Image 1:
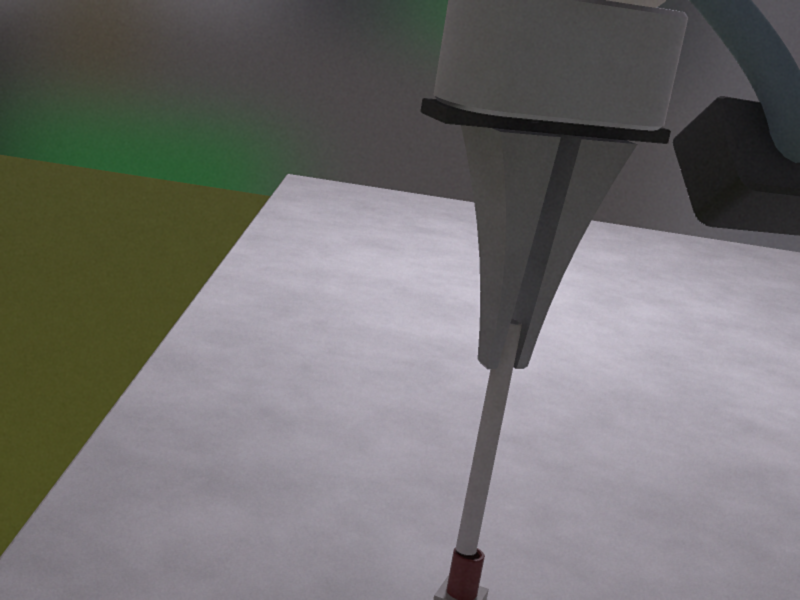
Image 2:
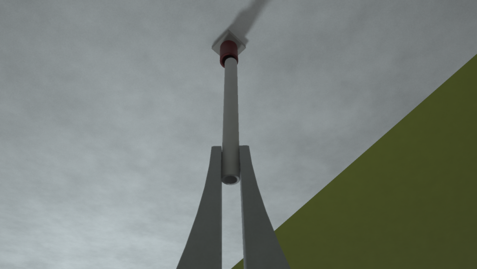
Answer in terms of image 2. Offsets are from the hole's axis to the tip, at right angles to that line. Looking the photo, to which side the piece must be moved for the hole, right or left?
Left
